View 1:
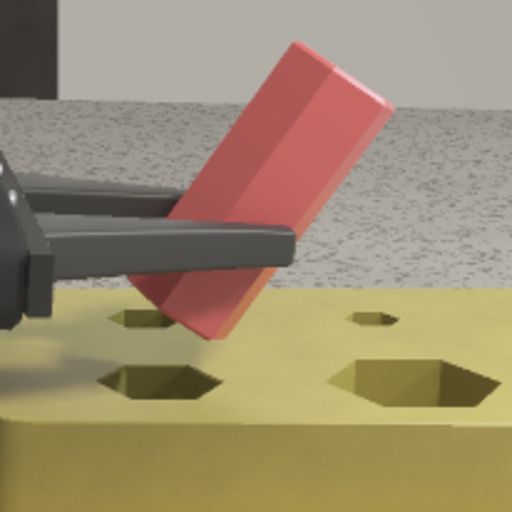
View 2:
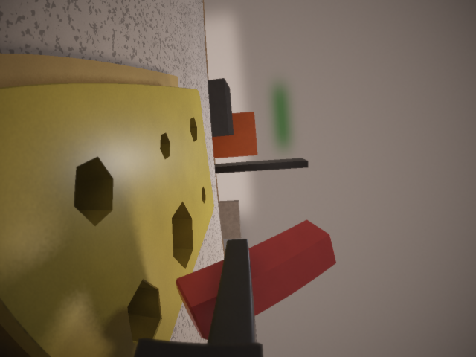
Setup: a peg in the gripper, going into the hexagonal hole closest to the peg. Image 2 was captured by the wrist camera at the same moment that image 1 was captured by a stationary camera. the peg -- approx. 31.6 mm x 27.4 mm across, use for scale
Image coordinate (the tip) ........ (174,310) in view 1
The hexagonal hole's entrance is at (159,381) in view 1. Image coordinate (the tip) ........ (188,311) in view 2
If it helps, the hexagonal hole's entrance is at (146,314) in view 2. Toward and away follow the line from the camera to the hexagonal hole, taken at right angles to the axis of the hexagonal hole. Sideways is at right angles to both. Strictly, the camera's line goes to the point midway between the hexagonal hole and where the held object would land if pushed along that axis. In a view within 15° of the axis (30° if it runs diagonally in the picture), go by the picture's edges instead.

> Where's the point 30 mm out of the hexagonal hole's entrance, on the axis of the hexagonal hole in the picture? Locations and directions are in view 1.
(162,268)

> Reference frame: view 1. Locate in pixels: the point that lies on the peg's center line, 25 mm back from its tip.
(232,230)

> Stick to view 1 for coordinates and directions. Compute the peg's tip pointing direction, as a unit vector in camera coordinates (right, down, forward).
[-0.54, 0.80, 0.26]

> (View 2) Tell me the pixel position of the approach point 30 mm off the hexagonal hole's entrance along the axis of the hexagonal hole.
(214,320)

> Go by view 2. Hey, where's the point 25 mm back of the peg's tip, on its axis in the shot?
(240,288)

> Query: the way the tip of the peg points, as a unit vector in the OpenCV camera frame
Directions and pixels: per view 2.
[-0.86, 0.27, -0.43]

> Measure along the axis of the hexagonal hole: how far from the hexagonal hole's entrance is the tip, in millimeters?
18.8 mm

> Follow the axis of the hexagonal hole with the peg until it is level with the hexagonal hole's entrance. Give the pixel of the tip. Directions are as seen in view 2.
(148,307)

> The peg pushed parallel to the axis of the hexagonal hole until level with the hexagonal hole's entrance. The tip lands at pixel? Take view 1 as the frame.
(172,380)

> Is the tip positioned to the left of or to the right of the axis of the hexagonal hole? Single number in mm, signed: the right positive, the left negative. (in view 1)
+3.2

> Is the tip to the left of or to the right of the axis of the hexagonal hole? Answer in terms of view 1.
Right

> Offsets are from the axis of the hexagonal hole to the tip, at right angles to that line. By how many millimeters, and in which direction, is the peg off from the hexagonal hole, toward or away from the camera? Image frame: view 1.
1.2 mm away from the camera

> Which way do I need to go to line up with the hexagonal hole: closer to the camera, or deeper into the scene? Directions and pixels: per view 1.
Closer to the camera.

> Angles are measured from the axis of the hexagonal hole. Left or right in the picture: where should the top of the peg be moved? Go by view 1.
Left

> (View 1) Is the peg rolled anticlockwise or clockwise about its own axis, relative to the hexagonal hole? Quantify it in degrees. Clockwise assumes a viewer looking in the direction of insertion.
6 degrees anticlockwise

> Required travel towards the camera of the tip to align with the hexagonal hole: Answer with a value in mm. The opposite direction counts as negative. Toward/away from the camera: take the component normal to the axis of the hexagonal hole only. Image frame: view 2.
+1.1

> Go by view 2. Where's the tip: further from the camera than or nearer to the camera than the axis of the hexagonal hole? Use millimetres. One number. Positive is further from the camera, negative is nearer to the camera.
+1.1

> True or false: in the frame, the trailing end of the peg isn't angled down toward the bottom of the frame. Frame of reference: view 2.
True

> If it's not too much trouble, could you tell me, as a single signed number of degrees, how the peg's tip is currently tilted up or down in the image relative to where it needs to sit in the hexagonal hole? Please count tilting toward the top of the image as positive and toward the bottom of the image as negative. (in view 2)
-28°

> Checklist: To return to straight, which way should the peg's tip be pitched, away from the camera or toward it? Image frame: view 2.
The tip should be pitched 20° away from the camera.

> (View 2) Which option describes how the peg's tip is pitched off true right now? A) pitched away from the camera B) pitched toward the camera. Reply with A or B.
B
